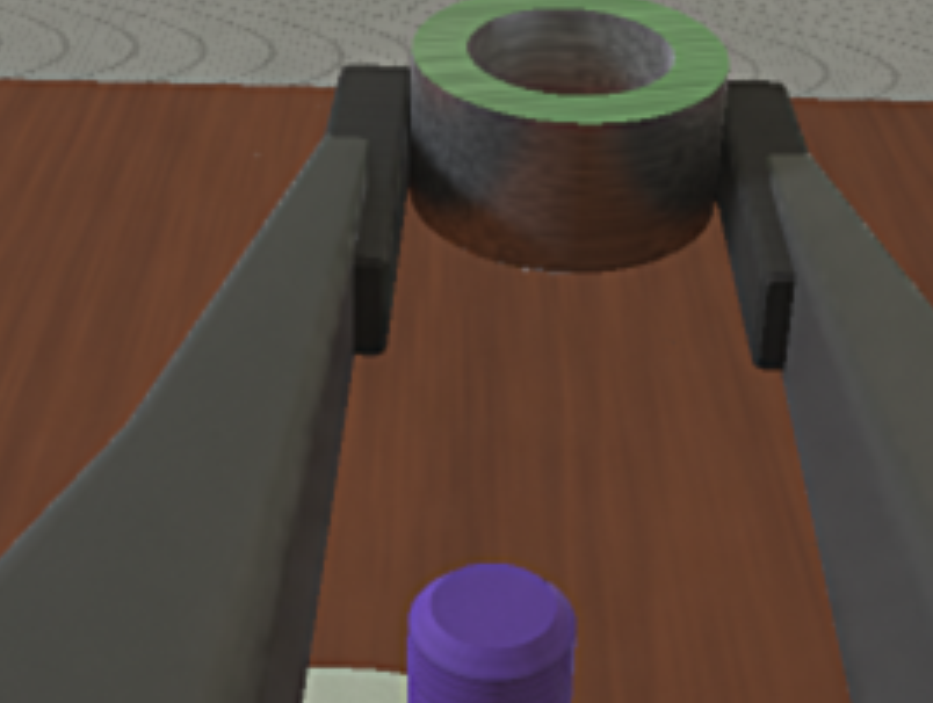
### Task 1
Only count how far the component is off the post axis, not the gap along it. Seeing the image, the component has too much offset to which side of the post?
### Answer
The right
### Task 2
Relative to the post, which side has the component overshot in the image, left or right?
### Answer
Right
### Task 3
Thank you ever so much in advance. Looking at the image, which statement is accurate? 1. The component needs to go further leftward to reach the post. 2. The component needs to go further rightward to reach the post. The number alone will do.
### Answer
1
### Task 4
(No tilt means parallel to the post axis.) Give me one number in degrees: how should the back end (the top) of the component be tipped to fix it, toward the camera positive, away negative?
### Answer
-3°
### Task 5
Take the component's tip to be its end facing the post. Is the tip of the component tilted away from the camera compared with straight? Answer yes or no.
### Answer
yes
